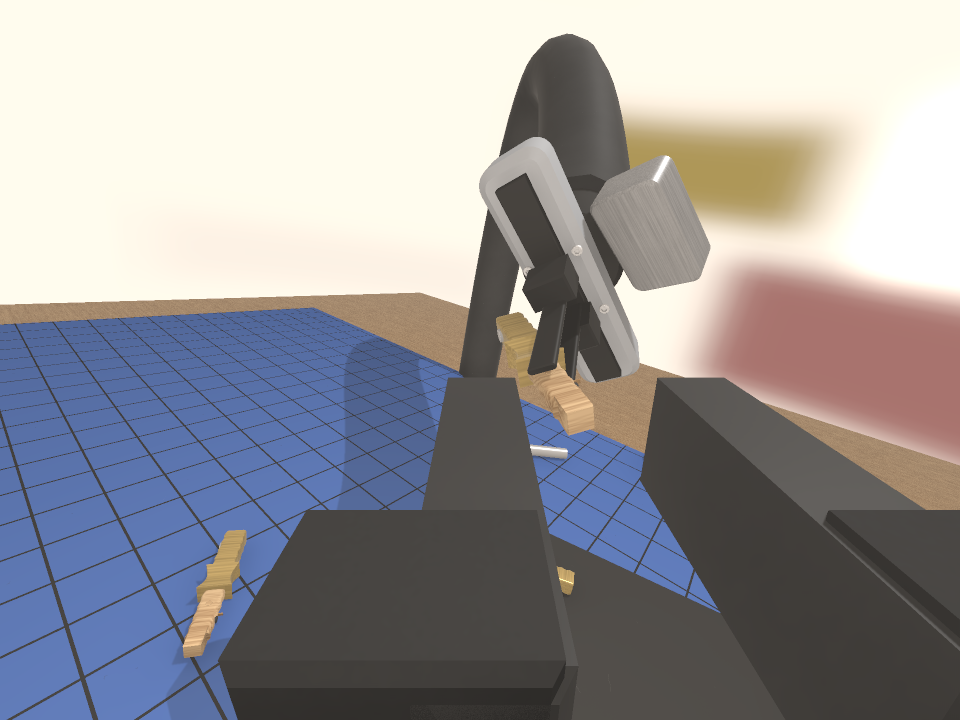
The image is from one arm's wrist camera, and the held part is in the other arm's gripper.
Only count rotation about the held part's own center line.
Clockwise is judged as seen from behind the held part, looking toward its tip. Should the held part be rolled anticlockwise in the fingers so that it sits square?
No
